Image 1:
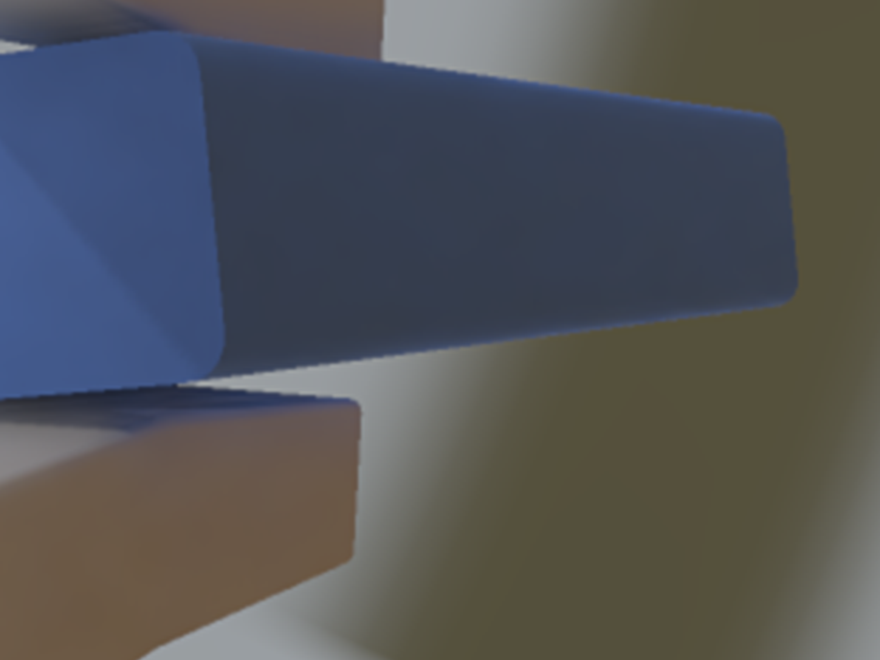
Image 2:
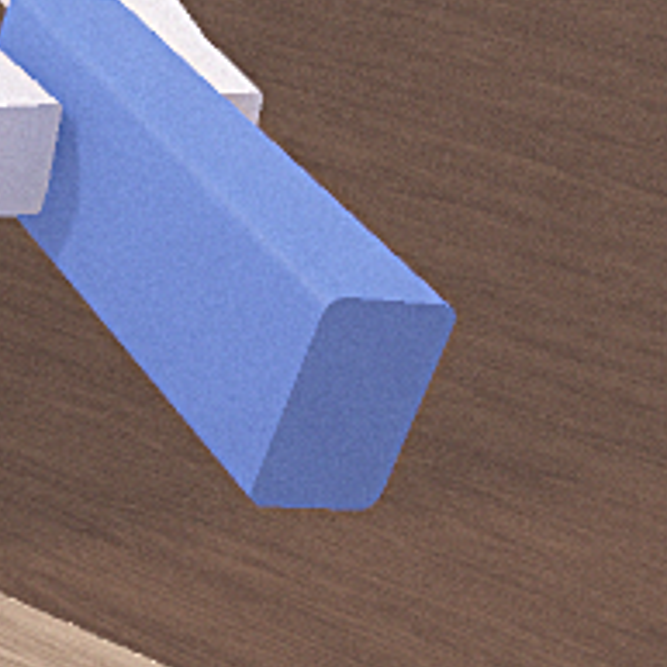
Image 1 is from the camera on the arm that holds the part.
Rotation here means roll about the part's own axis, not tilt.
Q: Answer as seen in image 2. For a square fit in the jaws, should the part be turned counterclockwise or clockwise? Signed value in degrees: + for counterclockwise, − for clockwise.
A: 8

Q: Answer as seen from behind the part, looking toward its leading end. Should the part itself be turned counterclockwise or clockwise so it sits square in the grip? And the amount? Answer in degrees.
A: clockwise, 8 deg

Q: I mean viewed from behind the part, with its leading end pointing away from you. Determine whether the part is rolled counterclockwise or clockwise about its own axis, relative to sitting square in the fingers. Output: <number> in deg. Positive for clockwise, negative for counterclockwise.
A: -8

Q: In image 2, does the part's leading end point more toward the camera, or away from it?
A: toward

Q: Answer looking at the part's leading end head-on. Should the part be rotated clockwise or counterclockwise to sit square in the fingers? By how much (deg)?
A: counterclockwise, 8 deg
